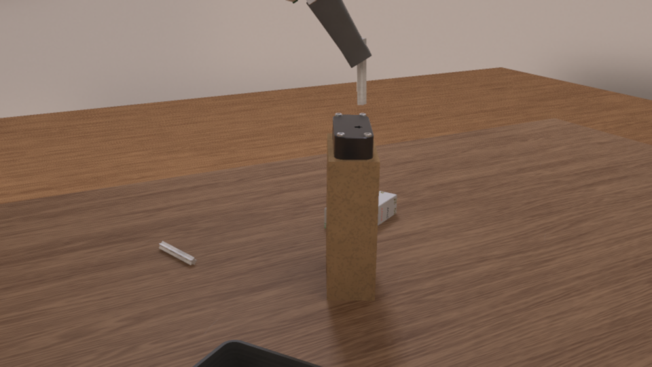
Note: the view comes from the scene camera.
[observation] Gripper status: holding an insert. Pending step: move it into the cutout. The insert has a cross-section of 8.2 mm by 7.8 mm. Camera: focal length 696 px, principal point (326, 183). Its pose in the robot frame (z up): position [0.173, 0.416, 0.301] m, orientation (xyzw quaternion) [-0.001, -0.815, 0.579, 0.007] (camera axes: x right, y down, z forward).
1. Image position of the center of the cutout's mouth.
(358, 127)
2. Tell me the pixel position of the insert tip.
(361, 104)
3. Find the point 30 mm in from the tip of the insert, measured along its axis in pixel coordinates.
(361, 69)
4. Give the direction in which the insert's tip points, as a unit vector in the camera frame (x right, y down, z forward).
[0.02, 0.93, 0.36]
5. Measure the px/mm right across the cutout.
1.2
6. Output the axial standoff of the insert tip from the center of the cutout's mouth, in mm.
21.6 mm
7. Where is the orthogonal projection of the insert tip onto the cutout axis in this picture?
(358, 102)
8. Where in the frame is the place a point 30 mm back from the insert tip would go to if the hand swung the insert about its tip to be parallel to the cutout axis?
(362, 68)
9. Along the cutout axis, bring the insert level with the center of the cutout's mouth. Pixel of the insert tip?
(360, 128)
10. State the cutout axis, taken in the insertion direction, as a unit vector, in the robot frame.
[0.00, 0.00, -1.00]
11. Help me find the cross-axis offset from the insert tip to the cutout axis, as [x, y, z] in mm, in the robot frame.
[2.0, -5.4, 0.0]
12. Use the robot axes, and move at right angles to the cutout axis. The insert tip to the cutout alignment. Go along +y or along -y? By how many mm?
Hard to tell from this view: somewhere between 10.0 mm -y and 5.0 mm +y. A closer look or another angle would help.
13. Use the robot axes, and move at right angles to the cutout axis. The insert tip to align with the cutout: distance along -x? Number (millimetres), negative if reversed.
-2.0
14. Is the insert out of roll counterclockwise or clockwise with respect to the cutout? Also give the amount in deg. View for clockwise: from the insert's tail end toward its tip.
Hard to tell from this view: somewhere between 37° clockwise and 12° counterclockwise. A closer look or another angle would help.
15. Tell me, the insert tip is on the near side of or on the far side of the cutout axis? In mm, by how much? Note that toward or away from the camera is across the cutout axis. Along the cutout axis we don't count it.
Can't tell exactly from this view: probably between 11.0 mm to the near side and 4.0 mm to the far side. A closer look or another angle would help.
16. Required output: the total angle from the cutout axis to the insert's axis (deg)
3°
